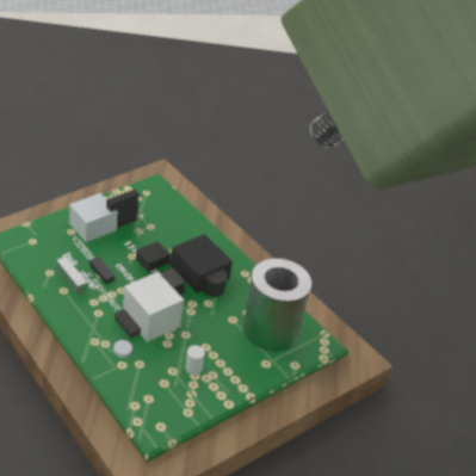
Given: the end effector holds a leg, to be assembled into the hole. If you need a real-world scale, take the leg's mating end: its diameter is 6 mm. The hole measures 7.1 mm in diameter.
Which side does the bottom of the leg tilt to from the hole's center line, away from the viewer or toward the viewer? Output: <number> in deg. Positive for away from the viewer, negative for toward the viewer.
9
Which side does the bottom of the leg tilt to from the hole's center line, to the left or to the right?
left
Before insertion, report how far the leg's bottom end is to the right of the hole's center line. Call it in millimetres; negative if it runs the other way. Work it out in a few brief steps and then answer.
Bottom at (321, 135), hole at (281, 278)
Gap along the axis ≈ 35.6 mm
Pushed straight in, it lands at (289, 275)
Its miss has a component of 7.0 px to the right
Scale that way ≈ 5.01 px/mm
Offset = 7.0 / 5.01 = 1.4 mm
=> 1.4
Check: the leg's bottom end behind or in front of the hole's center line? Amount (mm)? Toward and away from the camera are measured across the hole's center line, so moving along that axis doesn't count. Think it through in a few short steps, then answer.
Bottom at (321, 135), hole at (281, 278)
Gap along the axis ≈ 35.6 mm
Pushed straight in, it lands at (289, 275)
Its miss has a component of 5.6 px away from the viewer
Scale that way ≈ 3.33 px/mm
Offset = 5.6 / 3.33 = 1.7 mm
=> behind, 1.7 mm
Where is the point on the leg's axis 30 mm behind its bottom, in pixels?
(457, 39)
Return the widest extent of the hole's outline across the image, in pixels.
35 px
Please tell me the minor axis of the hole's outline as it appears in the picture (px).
23 px
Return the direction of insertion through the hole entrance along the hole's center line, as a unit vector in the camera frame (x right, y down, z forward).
[-0.01, 0.79, 0.62]
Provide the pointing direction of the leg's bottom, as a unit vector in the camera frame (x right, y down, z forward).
[-0.48, 0.46, 0.74]
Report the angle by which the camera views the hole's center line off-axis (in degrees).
47°
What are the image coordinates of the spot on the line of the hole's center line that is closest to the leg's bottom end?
(312, 138)
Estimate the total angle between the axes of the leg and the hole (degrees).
34°
